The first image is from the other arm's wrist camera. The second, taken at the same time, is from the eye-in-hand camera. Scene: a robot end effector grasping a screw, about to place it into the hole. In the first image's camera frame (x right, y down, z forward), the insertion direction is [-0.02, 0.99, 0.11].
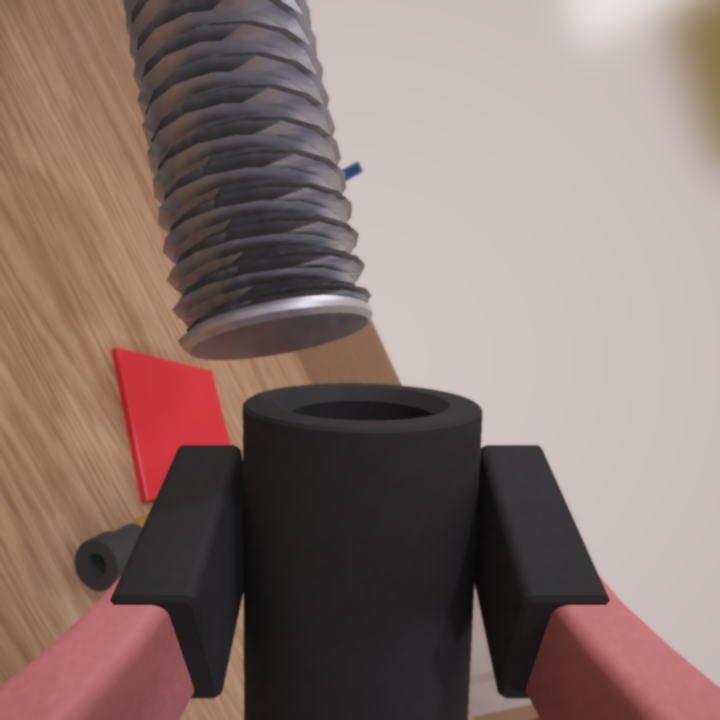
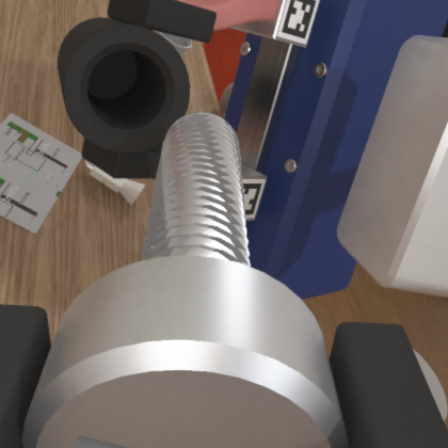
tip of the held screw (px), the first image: [282, 339]
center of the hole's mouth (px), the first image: [362, 400]
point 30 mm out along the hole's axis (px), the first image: [367, 183]
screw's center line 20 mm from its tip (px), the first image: [246, 158]
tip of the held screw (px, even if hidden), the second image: [201, 146]
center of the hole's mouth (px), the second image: [128, 92]
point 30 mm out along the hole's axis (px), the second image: [148, 114]
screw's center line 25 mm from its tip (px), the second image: [198, 192]
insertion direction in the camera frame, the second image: [-0.26, -0.35, 0.90]
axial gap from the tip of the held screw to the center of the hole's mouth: 10 mm
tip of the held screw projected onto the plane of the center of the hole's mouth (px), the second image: [191, 137]
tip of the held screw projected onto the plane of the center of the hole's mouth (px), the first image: [281, 434]

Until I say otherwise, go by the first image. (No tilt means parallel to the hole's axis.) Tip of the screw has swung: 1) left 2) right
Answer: 2

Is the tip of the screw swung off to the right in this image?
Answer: Yes.

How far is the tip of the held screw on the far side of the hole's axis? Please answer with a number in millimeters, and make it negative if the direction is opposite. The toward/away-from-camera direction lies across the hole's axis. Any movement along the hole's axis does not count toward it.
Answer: -19

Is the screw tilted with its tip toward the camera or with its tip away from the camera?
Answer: It's tilted 14° with its tip toward the camera.
